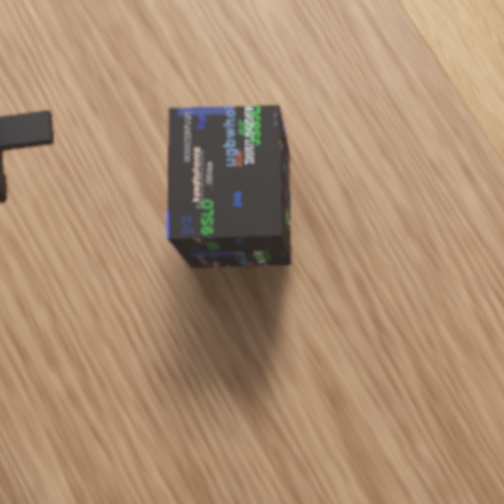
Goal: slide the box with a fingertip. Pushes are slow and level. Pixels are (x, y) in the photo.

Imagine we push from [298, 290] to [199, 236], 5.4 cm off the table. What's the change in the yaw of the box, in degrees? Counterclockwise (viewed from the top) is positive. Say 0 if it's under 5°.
-17
